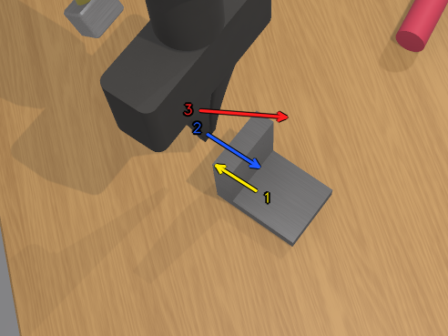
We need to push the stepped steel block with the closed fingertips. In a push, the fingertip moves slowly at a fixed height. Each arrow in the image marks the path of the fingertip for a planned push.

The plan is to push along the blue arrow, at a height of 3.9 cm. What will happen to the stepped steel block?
It slides along with almost no turn.

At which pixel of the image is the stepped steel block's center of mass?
[259, 174]
